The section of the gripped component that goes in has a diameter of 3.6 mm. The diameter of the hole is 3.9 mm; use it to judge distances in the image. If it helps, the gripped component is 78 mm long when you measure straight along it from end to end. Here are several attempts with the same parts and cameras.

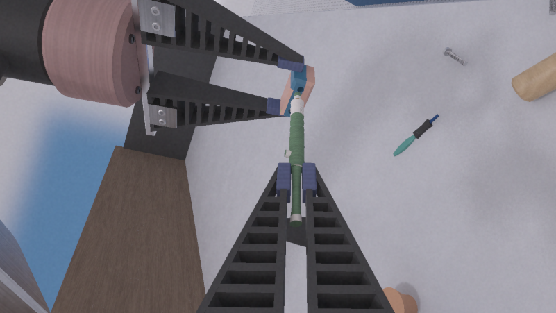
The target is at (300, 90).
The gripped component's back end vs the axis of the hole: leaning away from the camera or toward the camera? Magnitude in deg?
3° away

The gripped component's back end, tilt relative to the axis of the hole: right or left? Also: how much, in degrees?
0°

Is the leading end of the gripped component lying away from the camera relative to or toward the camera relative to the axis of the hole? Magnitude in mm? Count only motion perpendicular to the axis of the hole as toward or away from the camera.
2.8 mm toward
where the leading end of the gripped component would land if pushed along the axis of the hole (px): (297, 86)

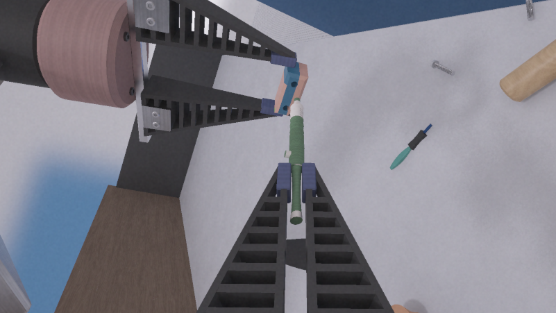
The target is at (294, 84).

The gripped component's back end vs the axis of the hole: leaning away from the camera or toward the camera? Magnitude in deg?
5° away

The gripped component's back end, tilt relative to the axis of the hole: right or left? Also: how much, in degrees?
2° left

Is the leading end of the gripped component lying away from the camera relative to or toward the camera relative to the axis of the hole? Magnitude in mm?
3.7 mm away
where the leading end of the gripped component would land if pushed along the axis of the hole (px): (296, 90)

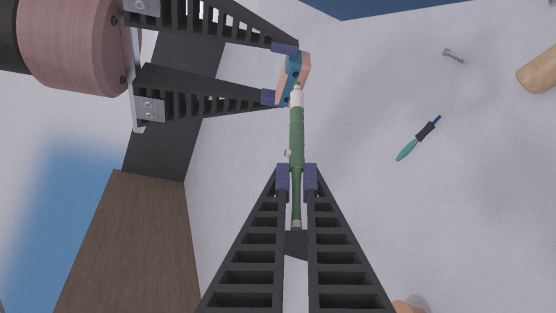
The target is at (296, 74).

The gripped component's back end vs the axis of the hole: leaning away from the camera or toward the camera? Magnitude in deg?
17° away

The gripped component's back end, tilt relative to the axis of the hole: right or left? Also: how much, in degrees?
1° left

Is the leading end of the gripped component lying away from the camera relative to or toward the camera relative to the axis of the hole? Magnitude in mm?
1.9 mm away
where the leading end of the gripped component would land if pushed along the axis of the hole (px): (297, 77)

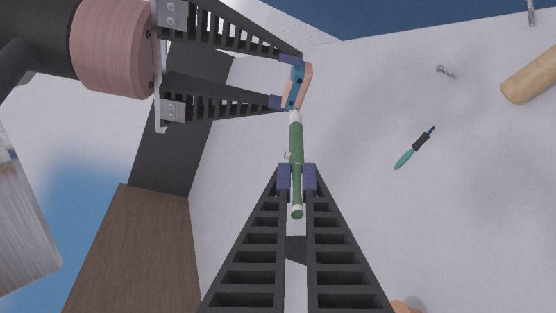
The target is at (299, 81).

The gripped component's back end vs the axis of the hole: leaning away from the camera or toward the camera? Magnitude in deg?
2° toward

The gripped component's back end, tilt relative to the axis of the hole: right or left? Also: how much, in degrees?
1° right

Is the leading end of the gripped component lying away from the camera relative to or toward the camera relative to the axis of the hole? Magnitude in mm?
4.8 mm away
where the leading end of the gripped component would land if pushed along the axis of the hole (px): (295, 88)

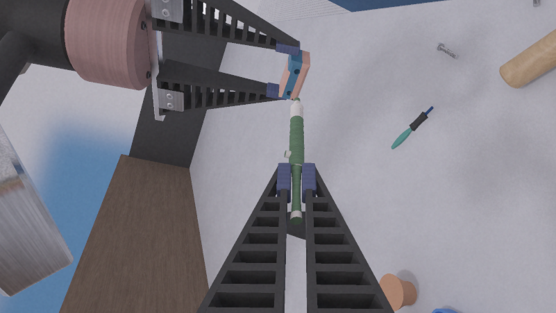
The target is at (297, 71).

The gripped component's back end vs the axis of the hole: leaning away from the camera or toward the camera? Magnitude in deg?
0°

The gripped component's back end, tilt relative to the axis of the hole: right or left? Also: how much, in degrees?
0°

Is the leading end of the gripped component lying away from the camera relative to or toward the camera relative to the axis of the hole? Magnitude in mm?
0.0 mm
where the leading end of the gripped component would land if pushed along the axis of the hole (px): (297, 71)

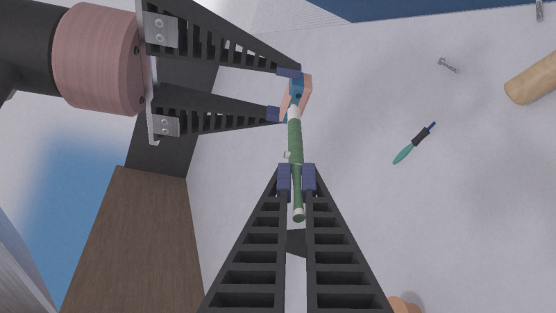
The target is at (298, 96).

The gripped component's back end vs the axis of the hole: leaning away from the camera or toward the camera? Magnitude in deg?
2° toward

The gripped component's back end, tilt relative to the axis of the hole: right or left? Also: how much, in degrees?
1° right

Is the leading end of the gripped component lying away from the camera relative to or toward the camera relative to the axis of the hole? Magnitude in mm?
2.3 mm toward
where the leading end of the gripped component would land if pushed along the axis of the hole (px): (293, 93)

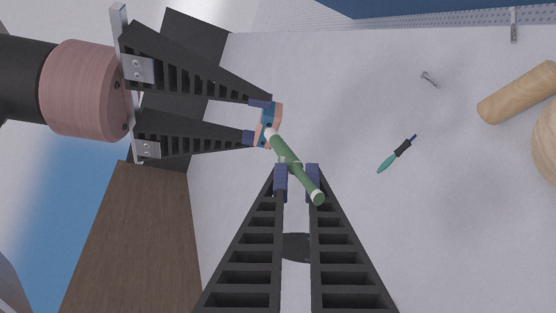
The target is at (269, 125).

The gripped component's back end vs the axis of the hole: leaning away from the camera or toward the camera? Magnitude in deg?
24° toward

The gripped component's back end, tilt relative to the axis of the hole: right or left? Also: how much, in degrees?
17° right

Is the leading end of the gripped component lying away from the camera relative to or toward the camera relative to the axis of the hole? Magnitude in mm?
10.2 mm toward
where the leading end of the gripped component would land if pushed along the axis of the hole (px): (268, 112)

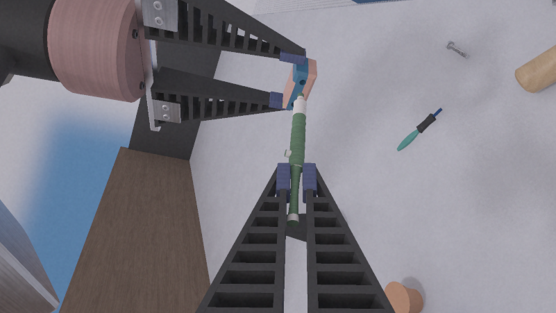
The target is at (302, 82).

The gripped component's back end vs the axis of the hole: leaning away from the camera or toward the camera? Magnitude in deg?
2° away

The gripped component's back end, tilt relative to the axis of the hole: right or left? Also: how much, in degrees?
3° left

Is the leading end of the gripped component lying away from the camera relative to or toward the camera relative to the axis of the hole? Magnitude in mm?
0.1 mm toward
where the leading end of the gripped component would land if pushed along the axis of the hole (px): (300, 82)
